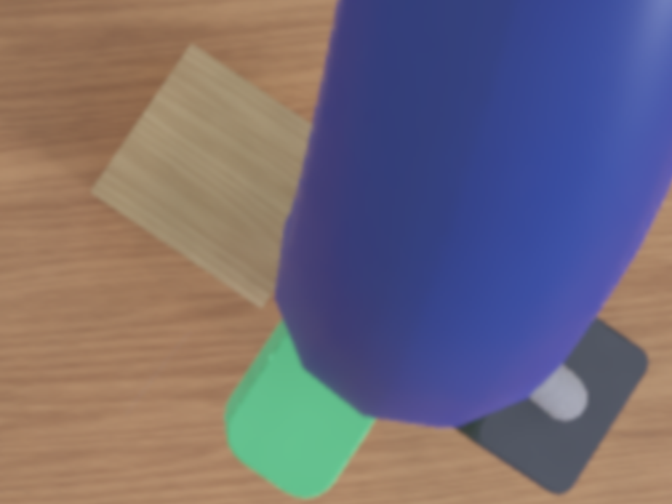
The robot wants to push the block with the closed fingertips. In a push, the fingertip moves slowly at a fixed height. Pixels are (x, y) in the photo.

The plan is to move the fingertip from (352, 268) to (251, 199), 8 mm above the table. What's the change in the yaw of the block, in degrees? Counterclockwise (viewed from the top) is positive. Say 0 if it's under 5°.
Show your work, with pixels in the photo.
In the photo, it goes mostly left.
The center of mass is at (225, 177).
The push's line passes through the center of mass.
Pushing left, through the center of mass, slides it with almost no turn.
Answer: 0
